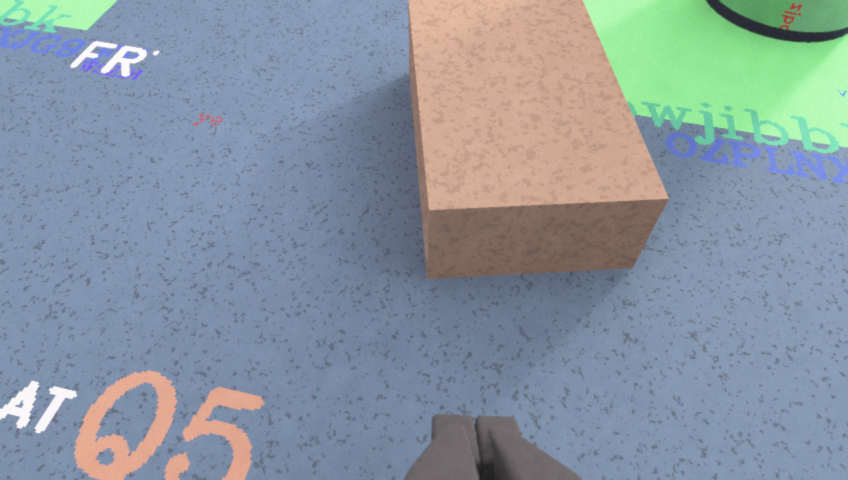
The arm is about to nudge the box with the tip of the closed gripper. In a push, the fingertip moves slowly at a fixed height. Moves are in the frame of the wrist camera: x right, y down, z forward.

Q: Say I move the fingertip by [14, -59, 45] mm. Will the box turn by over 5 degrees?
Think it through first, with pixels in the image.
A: The push goes from [473, 437] to [508, 173].
In the image, it goes mostly up.
The center of mass is at [511, 122]. Projected to the push's height, it's at [514, 107].
The push's line passes through the center of mass.
Pushing up, through the center of mass, slides it with almost no turn.
Answer: No
